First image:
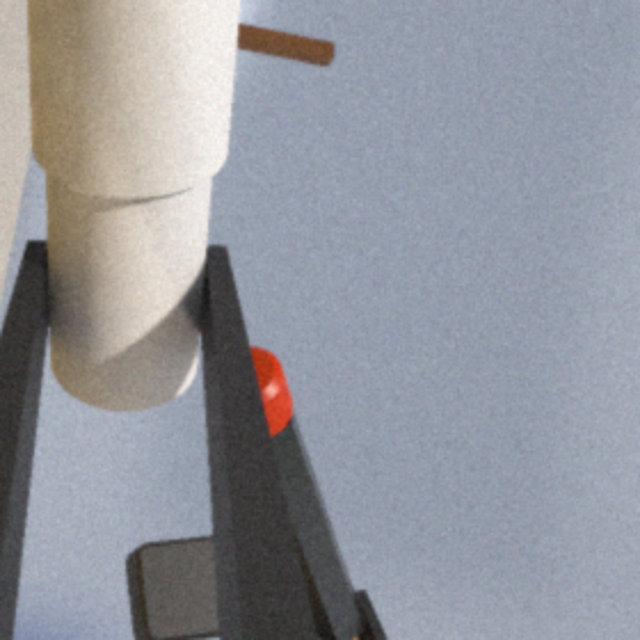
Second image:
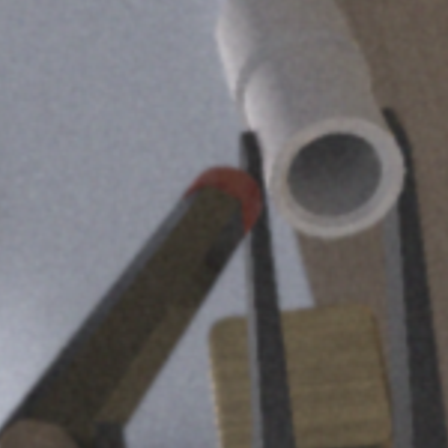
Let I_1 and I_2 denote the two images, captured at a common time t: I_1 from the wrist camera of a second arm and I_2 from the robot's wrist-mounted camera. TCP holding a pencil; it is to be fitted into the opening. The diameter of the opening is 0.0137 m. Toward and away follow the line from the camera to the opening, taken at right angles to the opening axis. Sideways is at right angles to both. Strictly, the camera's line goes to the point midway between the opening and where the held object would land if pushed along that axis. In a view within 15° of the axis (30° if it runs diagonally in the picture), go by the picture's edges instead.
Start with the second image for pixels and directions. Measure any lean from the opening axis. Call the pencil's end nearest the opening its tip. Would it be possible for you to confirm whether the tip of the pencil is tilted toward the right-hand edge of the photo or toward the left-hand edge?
It is tilted toward the right-hand edge.
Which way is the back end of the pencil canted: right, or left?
It's canted left.
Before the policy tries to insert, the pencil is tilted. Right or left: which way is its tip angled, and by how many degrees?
Right, 16.3 degrees
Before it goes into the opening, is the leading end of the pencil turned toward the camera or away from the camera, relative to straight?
away
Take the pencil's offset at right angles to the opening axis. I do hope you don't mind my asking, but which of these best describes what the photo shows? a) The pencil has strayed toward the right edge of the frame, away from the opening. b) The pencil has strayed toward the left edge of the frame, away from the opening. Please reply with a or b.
b
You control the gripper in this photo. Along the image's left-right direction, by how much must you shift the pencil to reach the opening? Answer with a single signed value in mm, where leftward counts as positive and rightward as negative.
-15.5 mm
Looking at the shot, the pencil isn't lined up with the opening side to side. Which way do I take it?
Right
